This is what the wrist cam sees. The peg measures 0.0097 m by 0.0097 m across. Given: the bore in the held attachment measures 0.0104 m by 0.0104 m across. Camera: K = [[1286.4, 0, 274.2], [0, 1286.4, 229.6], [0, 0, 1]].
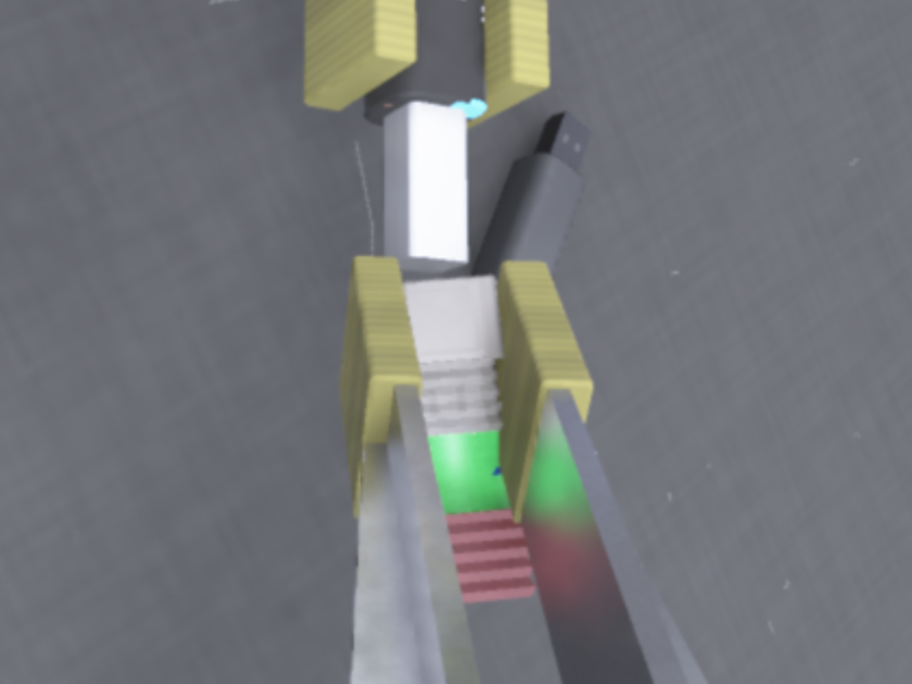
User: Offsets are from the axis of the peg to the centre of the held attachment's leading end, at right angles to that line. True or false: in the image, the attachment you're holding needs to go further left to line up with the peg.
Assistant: True
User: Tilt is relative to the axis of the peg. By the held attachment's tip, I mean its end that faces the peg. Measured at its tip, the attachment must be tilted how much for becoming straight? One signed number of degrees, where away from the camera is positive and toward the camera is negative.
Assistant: +4°
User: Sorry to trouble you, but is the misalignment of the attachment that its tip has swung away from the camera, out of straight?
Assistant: No
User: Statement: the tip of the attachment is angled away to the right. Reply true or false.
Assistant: false
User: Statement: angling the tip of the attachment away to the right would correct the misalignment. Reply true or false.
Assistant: true
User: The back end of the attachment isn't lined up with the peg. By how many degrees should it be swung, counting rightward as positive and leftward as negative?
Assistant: -6°
